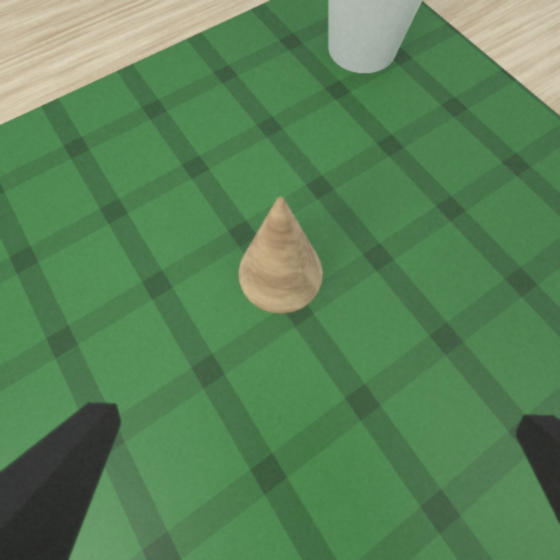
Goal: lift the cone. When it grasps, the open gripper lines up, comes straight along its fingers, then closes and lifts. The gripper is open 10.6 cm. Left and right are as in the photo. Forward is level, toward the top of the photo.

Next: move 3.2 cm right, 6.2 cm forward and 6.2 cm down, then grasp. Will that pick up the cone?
No.

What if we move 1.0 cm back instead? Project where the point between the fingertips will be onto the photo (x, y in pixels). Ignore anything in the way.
(319, 458)

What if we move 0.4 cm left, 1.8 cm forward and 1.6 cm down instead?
(297, 354)

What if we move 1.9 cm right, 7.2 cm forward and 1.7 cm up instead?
(382, 149)
